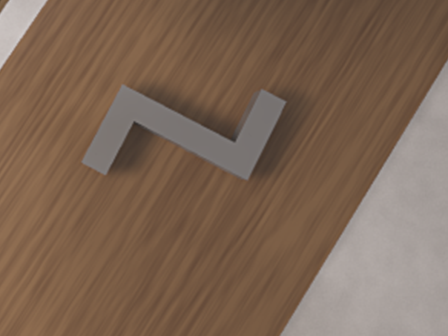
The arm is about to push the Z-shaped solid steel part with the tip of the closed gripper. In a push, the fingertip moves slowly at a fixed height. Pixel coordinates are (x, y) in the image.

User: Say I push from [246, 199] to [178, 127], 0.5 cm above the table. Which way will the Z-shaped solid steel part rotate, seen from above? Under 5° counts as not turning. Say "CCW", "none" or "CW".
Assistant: CCW
